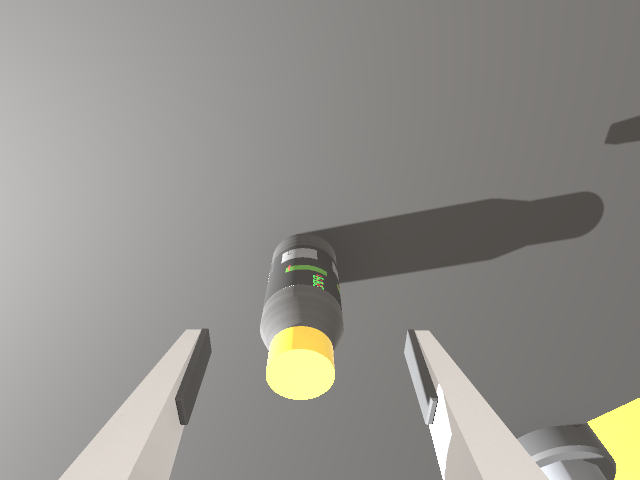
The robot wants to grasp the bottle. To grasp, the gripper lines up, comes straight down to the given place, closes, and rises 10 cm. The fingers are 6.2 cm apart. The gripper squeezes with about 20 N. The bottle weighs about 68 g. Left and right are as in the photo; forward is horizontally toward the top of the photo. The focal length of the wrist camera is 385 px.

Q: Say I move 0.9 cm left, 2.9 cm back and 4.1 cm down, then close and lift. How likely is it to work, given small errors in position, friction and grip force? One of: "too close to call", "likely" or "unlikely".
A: too close to call

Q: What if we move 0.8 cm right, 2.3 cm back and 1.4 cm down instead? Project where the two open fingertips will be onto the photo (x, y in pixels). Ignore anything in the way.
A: [248, 362] and [412, 363]

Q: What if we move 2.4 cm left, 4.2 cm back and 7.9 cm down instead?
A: [209, 302] and [323, 303]

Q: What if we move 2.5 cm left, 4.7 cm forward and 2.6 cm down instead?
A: [132, 172] and [326, 175]

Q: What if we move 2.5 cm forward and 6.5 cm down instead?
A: [238, 194] and [379, 196]

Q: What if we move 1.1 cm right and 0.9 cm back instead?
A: [248, 360] and [436, 361]

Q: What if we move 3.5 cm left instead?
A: [99, 341] and [296, 341]

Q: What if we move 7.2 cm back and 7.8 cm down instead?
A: [257, 344] and [364, 344]

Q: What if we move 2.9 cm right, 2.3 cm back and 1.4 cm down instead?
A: [304, 361] and [467, 361]
